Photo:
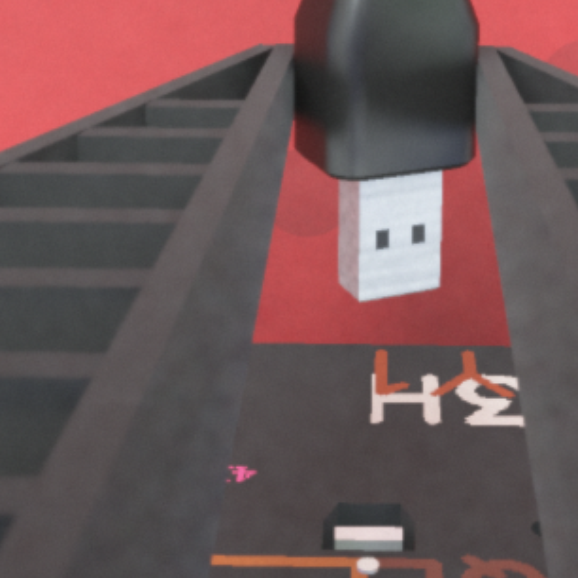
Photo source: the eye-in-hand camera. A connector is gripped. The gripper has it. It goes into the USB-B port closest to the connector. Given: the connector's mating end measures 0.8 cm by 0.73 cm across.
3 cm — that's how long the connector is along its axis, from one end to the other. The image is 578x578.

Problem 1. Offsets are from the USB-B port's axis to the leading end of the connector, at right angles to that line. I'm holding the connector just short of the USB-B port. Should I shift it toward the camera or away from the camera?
I should shift it toward the camera.

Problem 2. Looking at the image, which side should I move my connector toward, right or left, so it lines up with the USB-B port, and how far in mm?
Left, 1.0 mm

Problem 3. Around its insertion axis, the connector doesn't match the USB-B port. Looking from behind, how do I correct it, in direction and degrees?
Clockwise by 25°

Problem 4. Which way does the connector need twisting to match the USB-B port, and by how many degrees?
Clockwise, 25°

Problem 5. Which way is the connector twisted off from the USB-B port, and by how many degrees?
Counterclockwise, 25°
